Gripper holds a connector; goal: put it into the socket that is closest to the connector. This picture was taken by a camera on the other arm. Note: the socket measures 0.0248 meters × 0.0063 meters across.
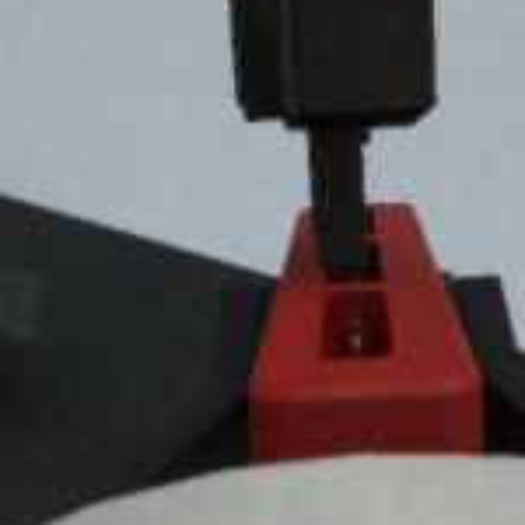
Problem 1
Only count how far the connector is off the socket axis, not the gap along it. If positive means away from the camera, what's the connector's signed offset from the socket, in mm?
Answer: +3.8 mm
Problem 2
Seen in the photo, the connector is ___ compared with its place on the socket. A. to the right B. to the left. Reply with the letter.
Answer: B
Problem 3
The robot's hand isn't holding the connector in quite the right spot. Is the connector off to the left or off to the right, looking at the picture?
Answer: It's off to the left.
